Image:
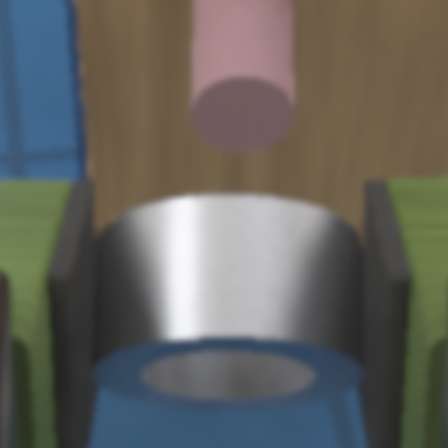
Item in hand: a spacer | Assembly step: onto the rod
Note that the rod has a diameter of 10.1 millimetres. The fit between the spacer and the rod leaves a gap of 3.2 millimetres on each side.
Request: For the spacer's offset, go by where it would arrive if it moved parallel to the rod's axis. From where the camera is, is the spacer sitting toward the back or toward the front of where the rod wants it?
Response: back
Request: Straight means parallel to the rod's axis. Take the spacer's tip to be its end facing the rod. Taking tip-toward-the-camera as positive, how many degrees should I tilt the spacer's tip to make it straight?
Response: -21.2 degrees
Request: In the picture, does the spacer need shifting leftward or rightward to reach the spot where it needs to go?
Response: It needs shifting rightward.
